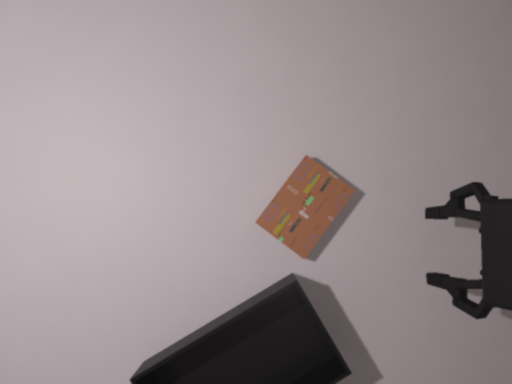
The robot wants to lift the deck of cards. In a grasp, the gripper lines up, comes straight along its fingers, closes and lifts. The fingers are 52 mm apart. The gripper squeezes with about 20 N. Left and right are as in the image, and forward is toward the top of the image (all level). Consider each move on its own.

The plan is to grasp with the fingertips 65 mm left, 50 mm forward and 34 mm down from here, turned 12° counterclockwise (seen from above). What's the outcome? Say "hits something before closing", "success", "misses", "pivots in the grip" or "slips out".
slips out

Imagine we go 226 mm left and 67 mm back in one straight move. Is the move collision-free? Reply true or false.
false

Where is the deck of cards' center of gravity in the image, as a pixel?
(304, 206)

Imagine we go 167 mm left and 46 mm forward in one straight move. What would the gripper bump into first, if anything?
Nothing
